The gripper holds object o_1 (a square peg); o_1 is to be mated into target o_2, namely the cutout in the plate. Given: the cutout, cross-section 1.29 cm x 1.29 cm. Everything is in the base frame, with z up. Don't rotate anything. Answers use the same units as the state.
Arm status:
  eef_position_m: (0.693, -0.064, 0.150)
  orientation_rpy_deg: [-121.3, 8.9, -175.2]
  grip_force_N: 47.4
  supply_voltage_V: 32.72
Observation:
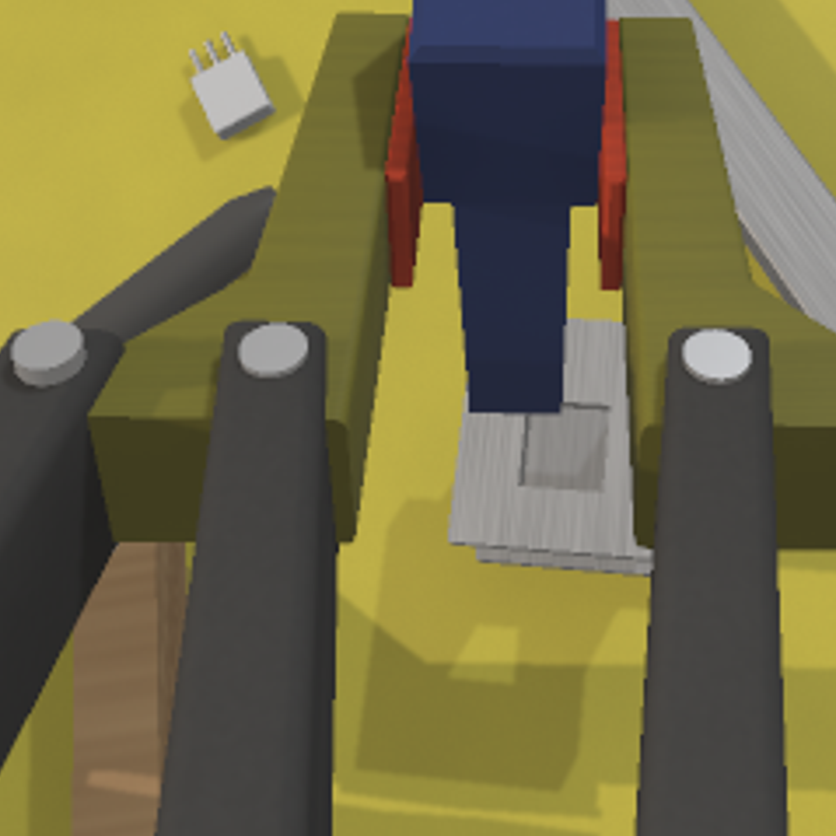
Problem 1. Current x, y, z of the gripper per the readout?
(0.693, -0.064, 0.150)

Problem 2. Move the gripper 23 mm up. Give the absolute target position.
(0.693, -0.064, 0.173)

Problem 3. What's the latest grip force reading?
47.4 N
